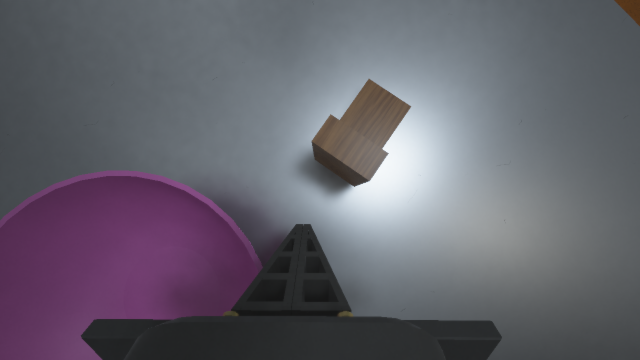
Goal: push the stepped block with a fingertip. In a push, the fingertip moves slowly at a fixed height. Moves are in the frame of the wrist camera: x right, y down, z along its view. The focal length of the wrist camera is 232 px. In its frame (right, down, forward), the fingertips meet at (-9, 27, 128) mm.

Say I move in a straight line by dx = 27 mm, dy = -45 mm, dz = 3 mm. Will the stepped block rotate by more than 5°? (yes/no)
no
